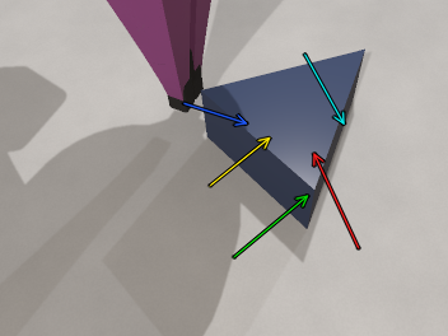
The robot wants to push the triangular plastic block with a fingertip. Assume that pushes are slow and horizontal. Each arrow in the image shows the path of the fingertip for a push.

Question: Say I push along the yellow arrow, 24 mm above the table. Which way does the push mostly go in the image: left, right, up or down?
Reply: right

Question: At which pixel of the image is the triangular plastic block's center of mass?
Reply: (292, 128)

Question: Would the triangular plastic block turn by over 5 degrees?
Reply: No.
